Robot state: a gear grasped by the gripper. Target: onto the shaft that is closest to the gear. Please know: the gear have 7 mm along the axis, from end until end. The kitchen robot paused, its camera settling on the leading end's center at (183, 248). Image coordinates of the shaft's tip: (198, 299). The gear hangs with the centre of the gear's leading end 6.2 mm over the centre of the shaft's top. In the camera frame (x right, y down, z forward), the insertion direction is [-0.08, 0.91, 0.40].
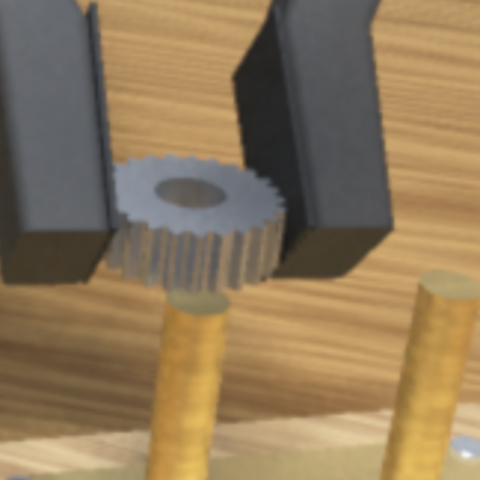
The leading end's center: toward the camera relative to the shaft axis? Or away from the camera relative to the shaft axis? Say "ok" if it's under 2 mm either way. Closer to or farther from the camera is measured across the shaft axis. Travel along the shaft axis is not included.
ok
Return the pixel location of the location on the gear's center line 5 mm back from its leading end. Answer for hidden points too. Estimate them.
(188, 210)
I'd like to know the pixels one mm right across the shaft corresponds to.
8.5
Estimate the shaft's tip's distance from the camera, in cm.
16.2 cm
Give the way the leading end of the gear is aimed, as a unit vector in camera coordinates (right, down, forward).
[-0.07, 0.91, 0.40]
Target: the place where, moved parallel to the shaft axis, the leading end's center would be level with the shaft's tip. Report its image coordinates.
(178, 294)
